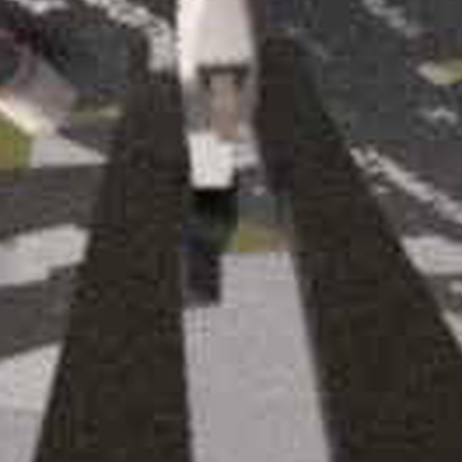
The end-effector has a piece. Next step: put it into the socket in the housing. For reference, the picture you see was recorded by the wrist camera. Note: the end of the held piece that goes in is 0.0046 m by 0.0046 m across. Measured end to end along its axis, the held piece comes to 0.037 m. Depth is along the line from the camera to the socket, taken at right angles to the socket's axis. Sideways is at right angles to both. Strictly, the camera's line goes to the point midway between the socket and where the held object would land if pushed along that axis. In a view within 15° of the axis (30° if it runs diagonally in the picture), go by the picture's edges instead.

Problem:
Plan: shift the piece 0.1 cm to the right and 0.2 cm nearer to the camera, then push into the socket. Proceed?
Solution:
Not yet. Tilt the piece's tail end 11° to the right and 12° nearer to the camera, pivoting on its tip. Then make that move, and push it straight in.
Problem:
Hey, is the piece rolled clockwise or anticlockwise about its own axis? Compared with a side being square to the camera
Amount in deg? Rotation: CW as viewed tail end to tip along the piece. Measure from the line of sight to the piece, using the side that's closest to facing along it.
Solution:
anticlockwise, 6°
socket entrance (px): [209, 197]
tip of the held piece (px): [210, 177]
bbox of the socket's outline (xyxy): [192, 179, 227, 216]
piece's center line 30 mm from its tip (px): [218, 21]
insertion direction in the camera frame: [-0.07, 0.52, 0.85]
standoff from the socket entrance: 0.2 cm
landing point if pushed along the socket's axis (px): [208, 182]
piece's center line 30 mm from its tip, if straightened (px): [248, 80]
